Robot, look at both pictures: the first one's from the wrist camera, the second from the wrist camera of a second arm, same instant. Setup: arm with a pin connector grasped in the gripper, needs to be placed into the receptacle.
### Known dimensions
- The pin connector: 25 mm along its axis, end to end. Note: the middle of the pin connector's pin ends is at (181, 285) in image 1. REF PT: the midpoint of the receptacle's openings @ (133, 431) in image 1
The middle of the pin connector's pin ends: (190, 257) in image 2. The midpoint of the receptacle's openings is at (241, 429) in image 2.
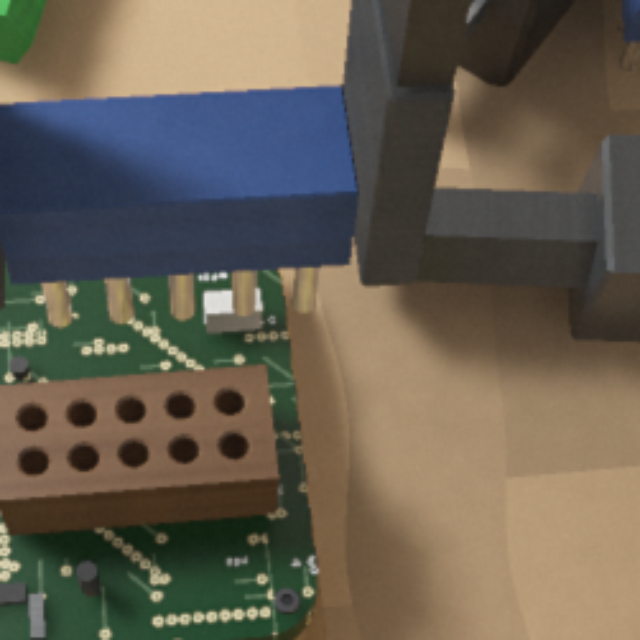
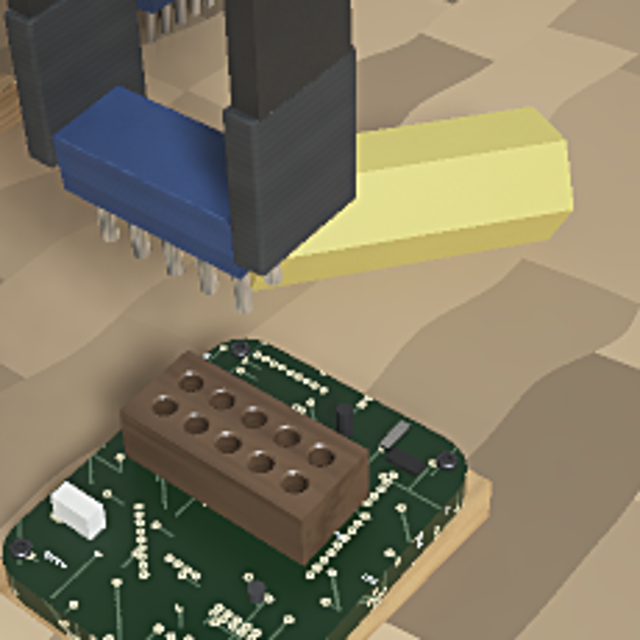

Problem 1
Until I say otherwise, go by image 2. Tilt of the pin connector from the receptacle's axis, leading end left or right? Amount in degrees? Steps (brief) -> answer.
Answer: Leading end at (190, 257)
20 mm back along its center line: (175, 173)
If it were straight, that would be at (181, 169)
The difference has a component of 6.0 px left
At about 5.85 px/mm, that's 6.0 / 5.85 = 1.0 mm
Its back end leans asin(1.0 / 20) = 3° that way, so its leading end points right
Answer: Right, 3 degrees

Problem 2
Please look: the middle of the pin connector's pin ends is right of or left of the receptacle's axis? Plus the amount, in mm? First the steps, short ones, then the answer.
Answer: Leading end at (190, 257), receptacle at (241, 429)
Gap along the axis ≈ 39.2 mm
Pushed straight in, it lands at (205, 407)
Its miss has a component of 33.5 px left
Scale that way ≈ 5.17 px/mm
Offset = 33.5 / 5.17 = 6.5 mm
Answer: Left, 6.5 mm

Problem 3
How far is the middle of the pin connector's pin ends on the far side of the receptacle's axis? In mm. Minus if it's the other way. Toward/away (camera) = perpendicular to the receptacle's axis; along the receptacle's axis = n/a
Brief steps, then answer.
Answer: Image 2: leading end at (190, 257), receptacle at (241, 429)
Image 1: leading end at (181, 285), receptacle at (133, 431)
Let g be the gap along the axis, d the offset away from image 2's camera, and s the offset to the right in image 2
s ≈ -6.5 mm
In image 2 it looks 31.2 mm out along the axis: 0.67 g + 0.74 d + 0.01 s = 31.2
In image 1 it looks 18.0 mm out along the axis: 0.49 g - 0.68 d - 0.55 s = 18.0
Solving: g = 39.0 mm, d = 6.9 mm
Answer: 6.9

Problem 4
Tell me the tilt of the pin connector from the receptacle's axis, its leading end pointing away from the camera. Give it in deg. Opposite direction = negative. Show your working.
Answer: If it were straight, the pin connector would be seen about 49° from end-on
It's seen about 47° from end-on
Its back end leans 49 - 47 = 2° toward the camera, so its leading end points away from the camera
Answer: 2
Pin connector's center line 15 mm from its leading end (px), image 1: (176, 207)
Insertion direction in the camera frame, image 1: [0.02, 0.39, 0.92]
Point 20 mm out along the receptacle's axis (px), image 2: (235, 356)
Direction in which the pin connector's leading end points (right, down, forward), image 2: [0.15, 0.73, 0.66]
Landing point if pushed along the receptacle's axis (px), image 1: (191, 428)
